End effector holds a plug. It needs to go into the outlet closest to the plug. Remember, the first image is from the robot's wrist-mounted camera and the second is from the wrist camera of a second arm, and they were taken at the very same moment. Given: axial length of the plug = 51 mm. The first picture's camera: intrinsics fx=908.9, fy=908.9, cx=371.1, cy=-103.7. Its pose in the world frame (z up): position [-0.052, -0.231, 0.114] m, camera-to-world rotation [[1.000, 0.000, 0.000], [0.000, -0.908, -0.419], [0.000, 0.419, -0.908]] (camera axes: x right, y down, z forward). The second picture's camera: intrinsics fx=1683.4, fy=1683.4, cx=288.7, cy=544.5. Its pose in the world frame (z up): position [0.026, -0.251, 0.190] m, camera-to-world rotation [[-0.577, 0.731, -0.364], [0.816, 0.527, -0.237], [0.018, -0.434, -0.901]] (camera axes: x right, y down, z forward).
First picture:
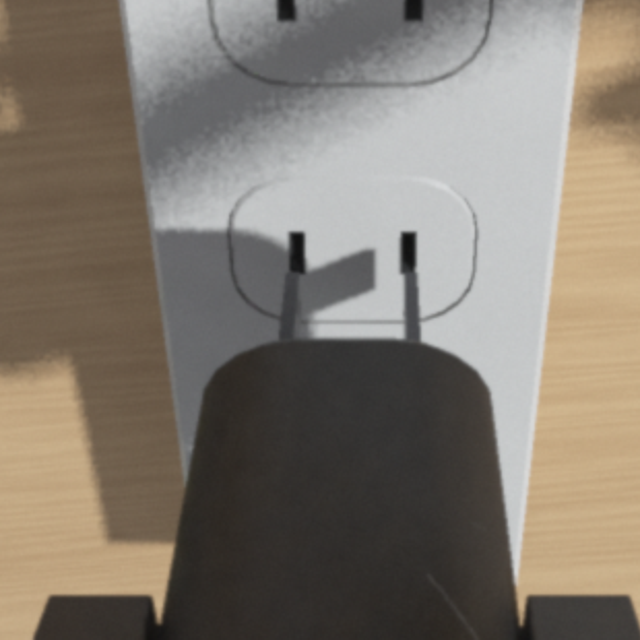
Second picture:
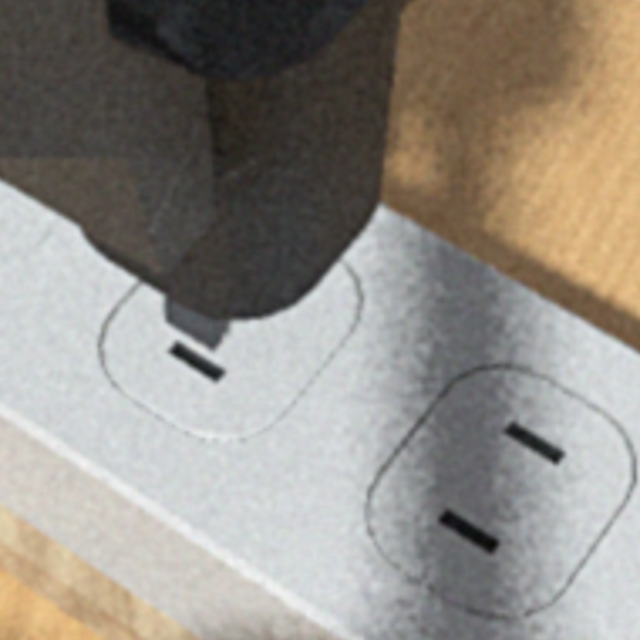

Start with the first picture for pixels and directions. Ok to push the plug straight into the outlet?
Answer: Yes. It's lined up and straight, so guide it straight in.
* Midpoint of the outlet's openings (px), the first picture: (352, 253)
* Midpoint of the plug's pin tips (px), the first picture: (352, 291)
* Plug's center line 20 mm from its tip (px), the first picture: (346, 472)
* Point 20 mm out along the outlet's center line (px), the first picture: (348, 417)
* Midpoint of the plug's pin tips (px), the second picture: (229, 293)
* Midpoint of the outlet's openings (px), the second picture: (231, 321)
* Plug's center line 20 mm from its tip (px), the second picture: (227, 172)
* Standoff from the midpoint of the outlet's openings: 5 mm
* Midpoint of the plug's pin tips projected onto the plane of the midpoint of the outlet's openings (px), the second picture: (230, 320)
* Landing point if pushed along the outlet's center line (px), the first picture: (352, 254)
